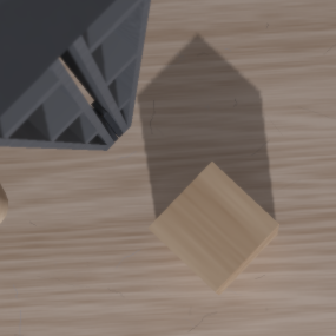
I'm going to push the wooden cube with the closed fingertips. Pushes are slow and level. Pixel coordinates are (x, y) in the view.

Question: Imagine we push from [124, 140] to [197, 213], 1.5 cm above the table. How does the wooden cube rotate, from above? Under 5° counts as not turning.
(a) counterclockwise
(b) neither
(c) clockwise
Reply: b
